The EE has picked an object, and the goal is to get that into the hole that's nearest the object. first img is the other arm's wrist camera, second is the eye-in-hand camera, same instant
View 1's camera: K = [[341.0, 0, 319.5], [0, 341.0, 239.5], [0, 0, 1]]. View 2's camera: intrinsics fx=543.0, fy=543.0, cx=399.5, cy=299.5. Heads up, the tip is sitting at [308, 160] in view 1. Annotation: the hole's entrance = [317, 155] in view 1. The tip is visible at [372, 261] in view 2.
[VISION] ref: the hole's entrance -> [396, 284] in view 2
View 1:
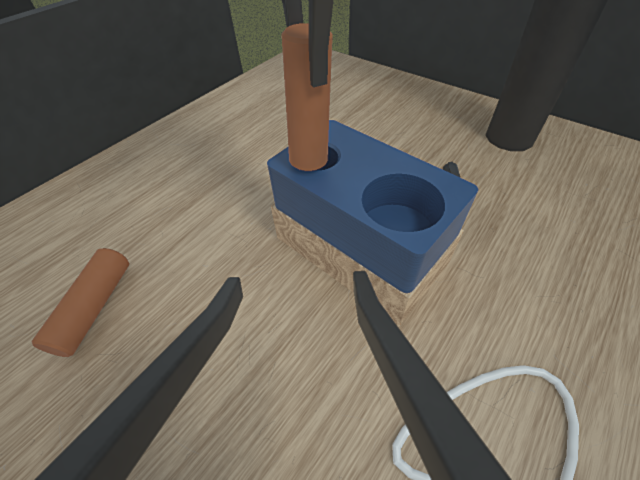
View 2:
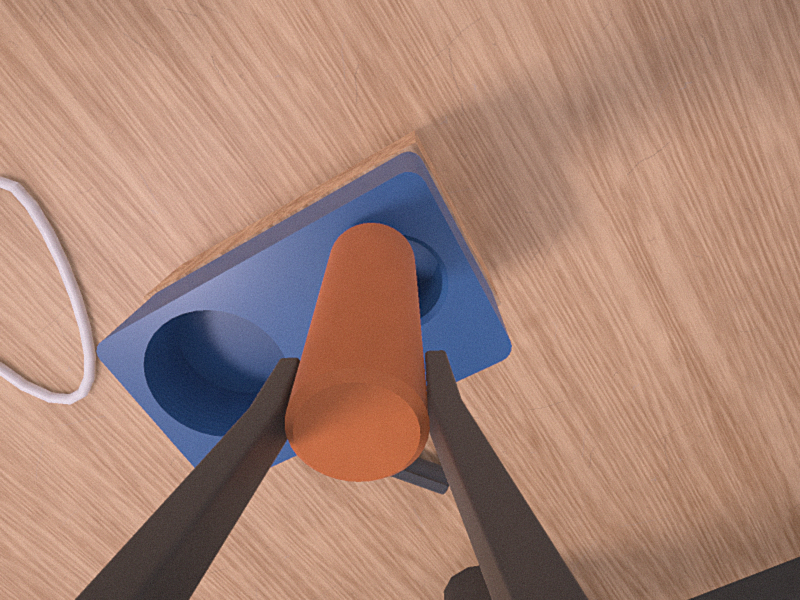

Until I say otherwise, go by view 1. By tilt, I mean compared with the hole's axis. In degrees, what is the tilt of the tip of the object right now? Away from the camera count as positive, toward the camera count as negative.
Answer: -2°

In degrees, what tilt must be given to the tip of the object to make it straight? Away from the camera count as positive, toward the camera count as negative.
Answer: +2°

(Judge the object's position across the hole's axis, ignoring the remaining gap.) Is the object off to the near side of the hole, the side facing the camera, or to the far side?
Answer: near

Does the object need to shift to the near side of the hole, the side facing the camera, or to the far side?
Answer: far

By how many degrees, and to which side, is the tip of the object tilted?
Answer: 3° to the left

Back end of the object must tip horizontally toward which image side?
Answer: Left

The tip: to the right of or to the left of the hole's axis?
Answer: left
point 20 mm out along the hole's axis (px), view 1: [316, 133]
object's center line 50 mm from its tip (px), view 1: [307, 96]
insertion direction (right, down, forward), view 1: [0.03, 0.62, 0.78]
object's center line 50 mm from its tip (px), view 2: [365, 335]
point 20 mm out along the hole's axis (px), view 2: [394, 307]
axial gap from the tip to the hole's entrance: 3.5 mm
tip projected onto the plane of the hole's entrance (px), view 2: [373, 258]
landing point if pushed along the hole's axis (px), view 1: [308, 164]

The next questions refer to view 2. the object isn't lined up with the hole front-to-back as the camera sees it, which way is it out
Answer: forward, toward the camera
